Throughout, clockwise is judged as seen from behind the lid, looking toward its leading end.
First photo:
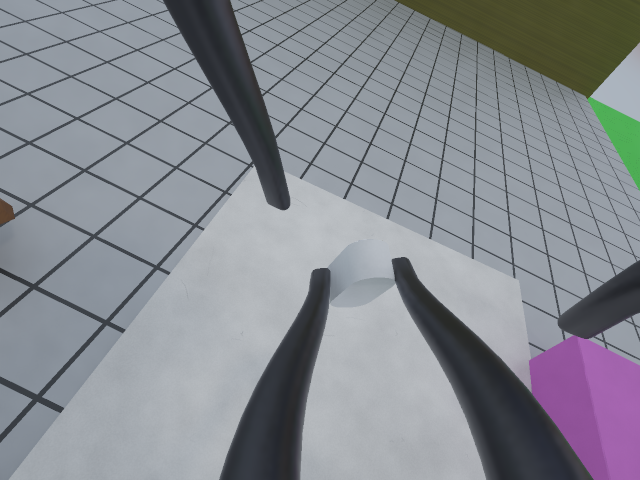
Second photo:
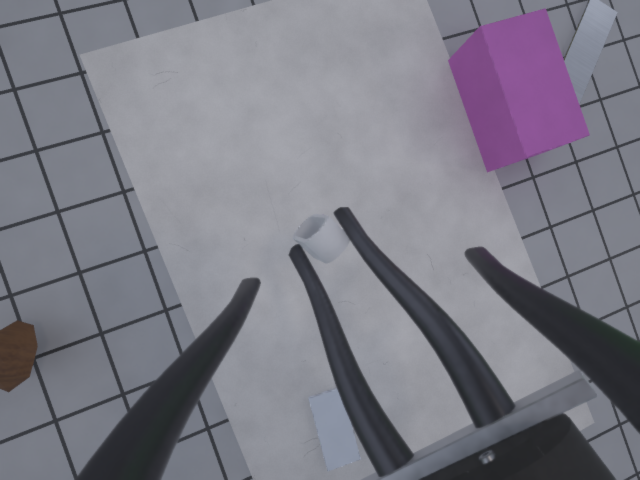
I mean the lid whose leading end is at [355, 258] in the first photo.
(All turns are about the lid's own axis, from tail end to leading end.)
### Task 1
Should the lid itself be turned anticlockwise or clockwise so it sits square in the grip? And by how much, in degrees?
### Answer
anticlockwise, 29°

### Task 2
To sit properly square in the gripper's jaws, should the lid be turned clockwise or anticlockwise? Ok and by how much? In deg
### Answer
anticlockwise, 29°
